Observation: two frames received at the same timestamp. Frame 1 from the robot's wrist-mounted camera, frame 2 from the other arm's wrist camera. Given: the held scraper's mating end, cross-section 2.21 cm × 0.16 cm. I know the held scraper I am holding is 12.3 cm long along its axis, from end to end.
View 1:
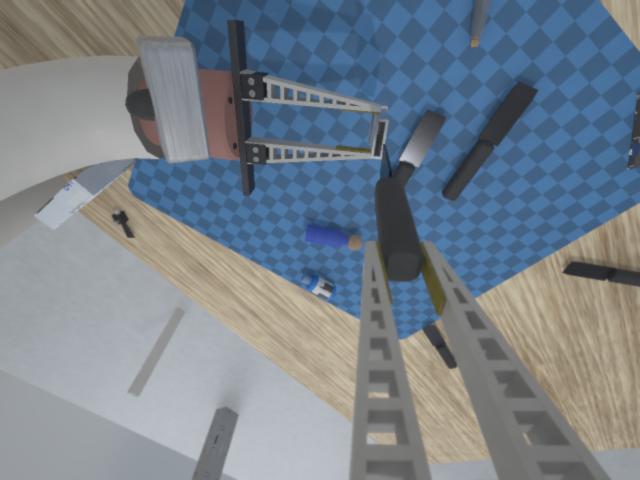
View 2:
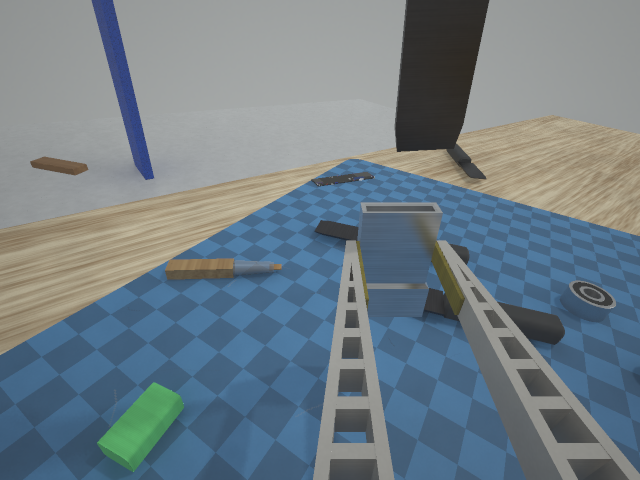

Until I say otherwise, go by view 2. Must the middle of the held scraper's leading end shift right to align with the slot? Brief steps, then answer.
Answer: Leading end at (425, 149), slot at (400, 207)
Gap along the axis ≈ 21.0 mm
Pushed straight in, it lands at (414, 205)
Its miss has a component of 13.5 px right
Scale that way ≈ 2.76 px/mm
Offset = 13.5 / 2.76 = 4.9 mm
So: no

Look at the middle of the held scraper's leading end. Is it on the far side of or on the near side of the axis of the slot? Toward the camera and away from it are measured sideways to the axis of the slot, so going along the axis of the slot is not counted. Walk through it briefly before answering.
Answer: View 2: leading end at (425, 149), slot at (400, 207)
View 1: leading end at (382, 157), slot at (379, 139)
Let g be the gap along the axis, d the offset away from view 2's camera, and s the offset to the right in view 2
s ≈ 4.9 mm
In view 2 it looks 20.3 mm out along the axis: 0.89 g + 0.46 d - 0.01 s = 20.3
In view 1 it looks 0.3 mm across the axis (right is positive): 0.83 d - 0.56 s = 0.3
Solving: g = 21.0 mm, d = 3.7 mm
So: far side

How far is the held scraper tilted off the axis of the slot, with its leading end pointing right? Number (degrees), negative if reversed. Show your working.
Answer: Leading end at (425, 149)
30 mm back along its center line: (440, 46)
If it were straight, that would be at (444, 46)
The difference has a component of 4.1 px left
At about 3.67 px/mm, that's 4.1 / 3.67 = 1.1 mm
Its rear end leans asin(1.1 / 30) = 2° that way, so its leading end points right
So: 2

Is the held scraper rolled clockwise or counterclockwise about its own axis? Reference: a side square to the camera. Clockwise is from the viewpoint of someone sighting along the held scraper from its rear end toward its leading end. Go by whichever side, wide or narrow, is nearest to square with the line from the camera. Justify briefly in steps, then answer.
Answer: Across its leading end, its midline runs from (396, 151) to (453, 148)
Square to the camera, that would run from (396, 148) to (455, 151)
So it's rolled about 21° counterclockwise
So: counterclockwise

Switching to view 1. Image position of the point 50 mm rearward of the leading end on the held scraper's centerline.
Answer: (387, 187)

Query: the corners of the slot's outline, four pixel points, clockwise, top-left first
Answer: (379, 121), (385, 122), (379, 156), (373, 156)

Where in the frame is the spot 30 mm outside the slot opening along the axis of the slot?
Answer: (381, 154)

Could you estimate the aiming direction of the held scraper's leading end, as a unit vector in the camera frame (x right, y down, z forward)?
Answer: [0.10, -0.54, 0.83]

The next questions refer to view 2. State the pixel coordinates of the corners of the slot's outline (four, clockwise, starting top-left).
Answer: (366, 204), (432, 204), (436, 210), (367, 210)

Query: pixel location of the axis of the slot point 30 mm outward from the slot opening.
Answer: (414, 124)

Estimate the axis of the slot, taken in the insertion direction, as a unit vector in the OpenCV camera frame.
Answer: [0.00, 0.83, 0.56]

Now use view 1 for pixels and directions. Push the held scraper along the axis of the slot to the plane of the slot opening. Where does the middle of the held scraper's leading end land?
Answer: (380, 147)

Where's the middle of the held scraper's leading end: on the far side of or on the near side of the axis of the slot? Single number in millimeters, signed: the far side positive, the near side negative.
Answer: 6.0

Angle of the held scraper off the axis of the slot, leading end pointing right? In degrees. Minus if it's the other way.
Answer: -1
